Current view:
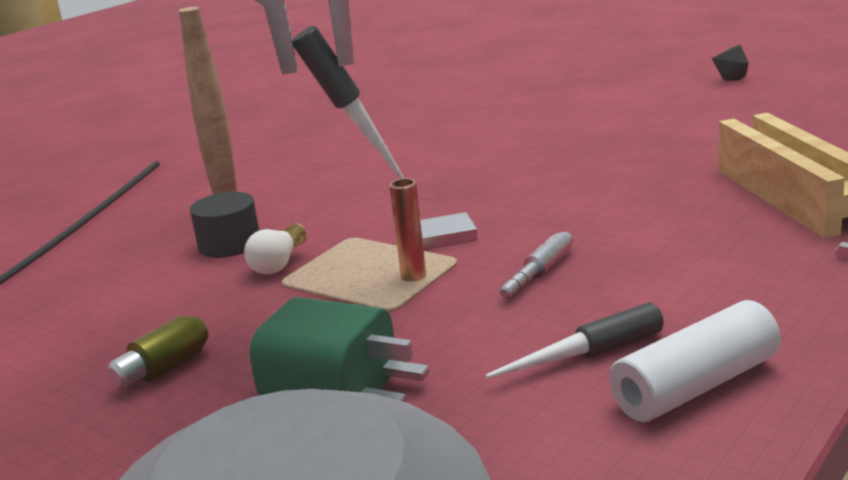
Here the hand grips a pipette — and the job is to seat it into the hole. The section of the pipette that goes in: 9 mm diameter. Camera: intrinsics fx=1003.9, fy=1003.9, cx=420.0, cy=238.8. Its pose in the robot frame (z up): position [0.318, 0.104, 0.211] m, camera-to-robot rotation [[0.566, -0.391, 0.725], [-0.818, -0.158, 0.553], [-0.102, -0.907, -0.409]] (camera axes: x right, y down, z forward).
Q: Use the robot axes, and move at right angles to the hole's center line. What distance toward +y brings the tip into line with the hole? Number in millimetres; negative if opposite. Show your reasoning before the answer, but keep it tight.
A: Move to the right ≈ 0.0 mm, along [0.62, -0.79, 0.00]
Move away from the viewer ≈ 1.2 mm, along [0.79, 0.62, 0.00]
y: 0.0 × -0.79 + 1.2 × 0.62 = 0.7 mm
Final answer: 0.7

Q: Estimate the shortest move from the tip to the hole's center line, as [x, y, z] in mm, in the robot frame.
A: [0.9, 0.8, 0.0]

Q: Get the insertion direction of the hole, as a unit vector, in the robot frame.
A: [0.00, 0.00, -1.00]

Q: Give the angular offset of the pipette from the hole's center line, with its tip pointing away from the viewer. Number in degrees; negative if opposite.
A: 1

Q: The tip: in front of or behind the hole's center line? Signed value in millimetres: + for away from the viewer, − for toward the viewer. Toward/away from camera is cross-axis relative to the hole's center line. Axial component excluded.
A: -1.2

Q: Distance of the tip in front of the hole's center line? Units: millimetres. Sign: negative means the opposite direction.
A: 1.2

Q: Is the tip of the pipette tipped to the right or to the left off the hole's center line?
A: Right

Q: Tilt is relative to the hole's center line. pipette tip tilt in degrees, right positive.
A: 26

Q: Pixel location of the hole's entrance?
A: (402, 182)

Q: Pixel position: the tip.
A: (402, 178)

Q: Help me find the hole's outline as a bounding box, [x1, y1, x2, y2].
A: [392, 179, 413, 186]

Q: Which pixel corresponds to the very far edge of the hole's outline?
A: (402, 179)

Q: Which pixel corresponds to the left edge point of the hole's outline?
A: (392, 184)

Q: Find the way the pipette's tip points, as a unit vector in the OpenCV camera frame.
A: [0.53, 0.75, 0.39]

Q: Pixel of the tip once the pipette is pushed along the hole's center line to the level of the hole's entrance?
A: (402, 183)

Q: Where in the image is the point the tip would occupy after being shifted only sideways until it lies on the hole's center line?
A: (402, 177)
